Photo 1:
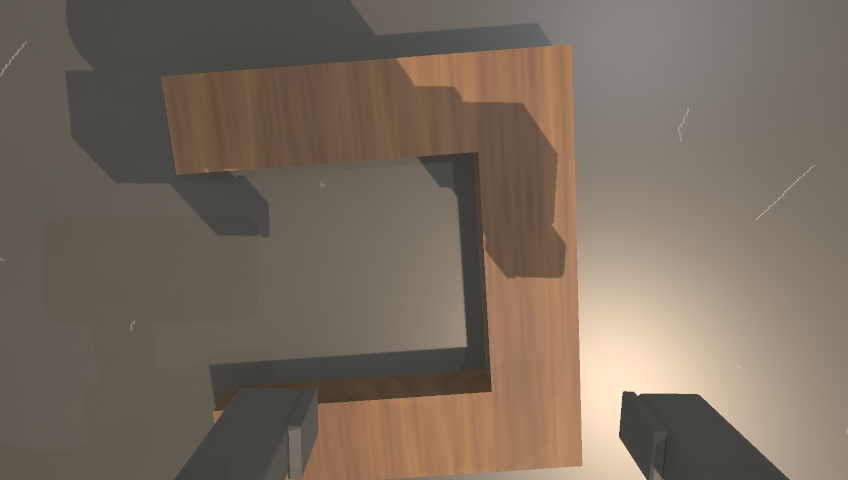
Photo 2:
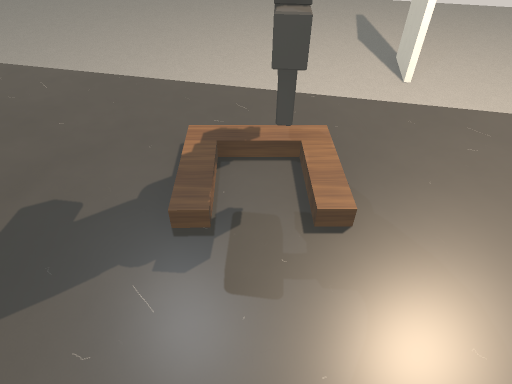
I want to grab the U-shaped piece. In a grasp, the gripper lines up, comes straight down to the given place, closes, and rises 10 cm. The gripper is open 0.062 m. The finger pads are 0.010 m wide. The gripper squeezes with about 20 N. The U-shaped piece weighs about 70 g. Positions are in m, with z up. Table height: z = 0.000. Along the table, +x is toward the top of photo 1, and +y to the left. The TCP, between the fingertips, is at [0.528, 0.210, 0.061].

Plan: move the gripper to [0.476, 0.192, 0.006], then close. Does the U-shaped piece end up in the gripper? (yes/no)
no

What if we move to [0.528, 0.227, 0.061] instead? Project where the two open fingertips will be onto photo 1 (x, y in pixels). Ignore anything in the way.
[238, 409] and [540, 413]

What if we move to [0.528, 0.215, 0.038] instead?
[318, 364] and [570, 367]

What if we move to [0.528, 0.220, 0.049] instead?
[287, 386] and [560, 390]
